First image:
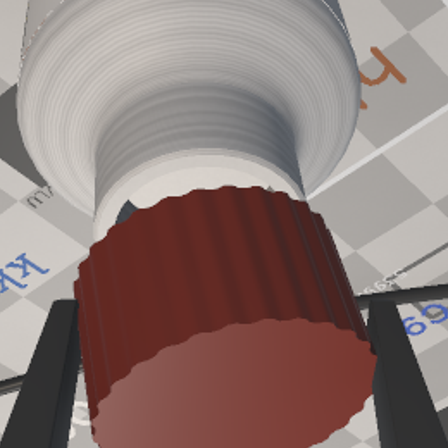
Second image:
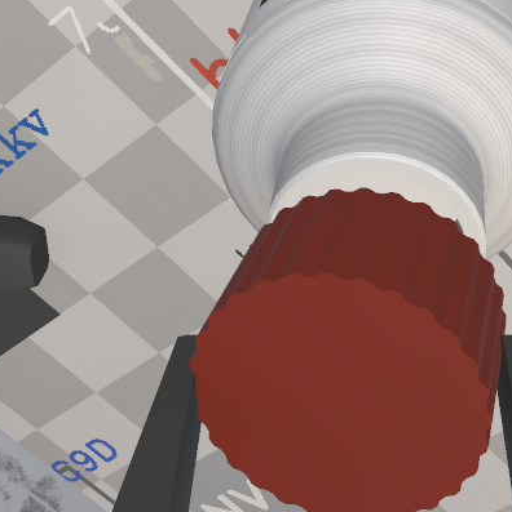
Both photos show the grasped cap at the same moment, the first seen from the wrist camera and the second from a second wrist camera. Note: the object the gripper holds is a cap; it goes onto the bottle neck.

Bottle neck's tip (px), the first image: (202, 233)
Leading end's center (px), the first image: (205, 275)
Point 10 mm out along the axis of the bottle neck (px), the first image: (206, 278)
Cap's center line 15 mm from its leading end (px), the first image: (226, 358)
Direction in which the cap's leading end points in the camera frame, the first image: [-0.21, -0.68, 0.71]
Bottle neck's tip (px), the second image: (373, 248)
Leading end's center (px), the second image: (370, 307)
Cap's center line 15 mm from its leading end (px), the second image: (348, 368)
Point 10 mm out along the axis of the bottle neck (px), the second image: (369, 289)
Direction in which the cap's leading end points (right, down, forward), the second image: [0.21, -0.42, 0.88]
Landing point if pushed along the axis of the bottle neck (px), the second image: (375, 260)
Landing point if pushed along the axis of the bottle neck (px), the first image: (200, 223)
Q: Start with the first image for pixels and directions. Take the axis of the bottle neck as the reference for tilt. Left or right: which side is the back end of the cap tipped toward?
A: Right
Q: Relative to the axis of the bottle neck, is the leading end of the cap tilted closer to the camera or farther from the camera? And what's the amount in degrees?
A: 6° closer
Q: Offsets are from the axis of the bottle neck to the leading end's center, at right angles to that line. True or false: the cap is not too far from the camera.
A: True
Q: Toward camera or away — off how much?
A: 2.4 mm toward the camera.
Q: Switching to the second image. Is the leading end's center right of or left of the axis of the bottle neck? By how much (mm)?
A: 0.4 mm right
